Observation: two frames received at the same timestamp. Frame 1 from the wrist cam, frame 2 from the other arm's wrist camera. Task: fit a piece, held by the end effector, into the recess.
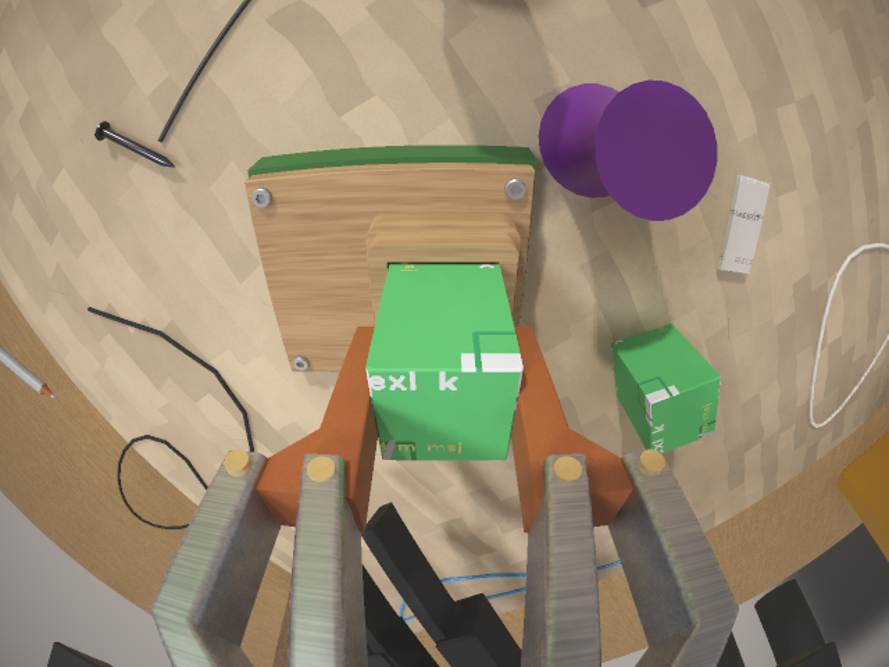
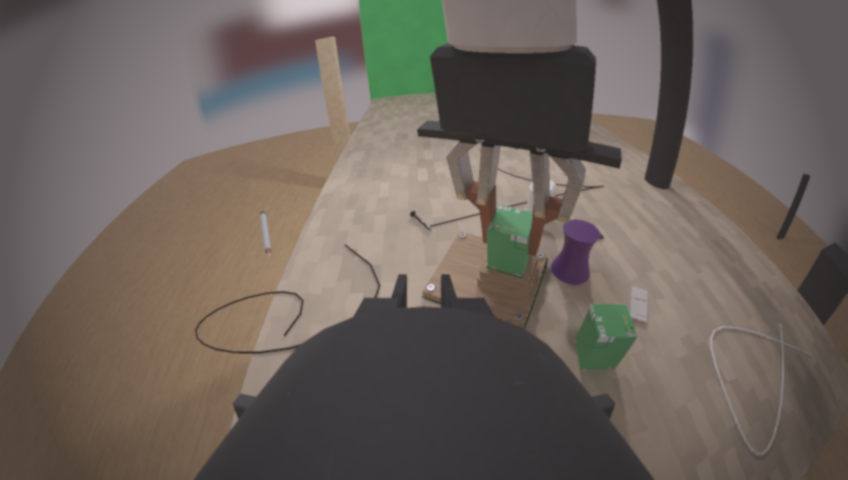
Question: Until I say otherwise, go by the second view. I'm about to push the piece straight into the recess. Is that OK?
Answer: Yes. It's lined up and straight, so push it straight in.

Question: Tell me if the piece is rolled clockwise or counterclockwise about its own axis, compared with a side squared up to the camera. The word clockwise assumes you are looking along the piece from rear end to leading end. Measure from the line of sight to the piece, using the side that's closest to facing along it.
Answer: clockwise
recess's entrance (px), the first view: (443, 308)
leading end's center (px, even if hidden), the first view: (444, 309)
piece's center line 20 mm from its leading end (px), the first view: (444, 357)
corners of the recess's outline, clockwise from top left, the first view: (386, 262), (499, 261), (492, 349), (394, 349)
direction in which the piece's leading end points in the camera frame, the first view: [0.00, -0.61, 0.80]
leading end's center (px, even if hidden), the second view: (510, 259)
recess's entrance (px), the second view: (509, 259)
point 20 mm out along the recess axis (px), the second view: (511, 241)
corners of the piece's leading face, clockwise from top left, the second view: (499, 243), (531, 251), (521, 276), (488, 267)
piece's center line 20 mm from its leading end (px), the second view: (511, 241)
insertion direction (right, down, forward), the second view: [0.15, 0.71, 0.69]
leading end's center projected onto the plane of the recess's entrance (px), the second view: (510, 259)
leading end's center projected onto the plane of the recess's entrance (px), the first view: (444, 308)

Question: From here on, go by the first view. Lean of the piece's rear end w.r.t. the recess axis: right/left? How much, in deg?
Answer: 0°
